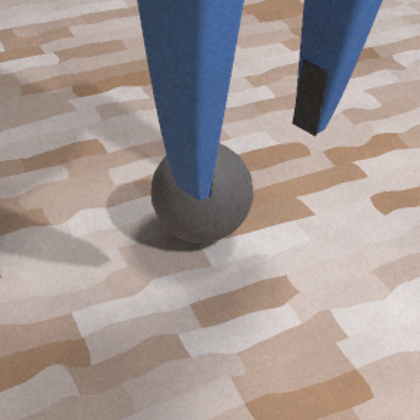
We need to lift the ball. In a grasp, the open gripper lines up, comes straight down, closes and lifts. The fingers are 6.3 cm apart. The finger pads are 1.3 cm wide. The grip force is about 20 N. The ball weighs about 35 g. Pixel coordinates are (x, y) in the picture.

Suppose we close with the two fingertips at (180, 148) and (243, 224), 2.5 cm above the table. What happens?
It's held firmly, and lifts cleanly.
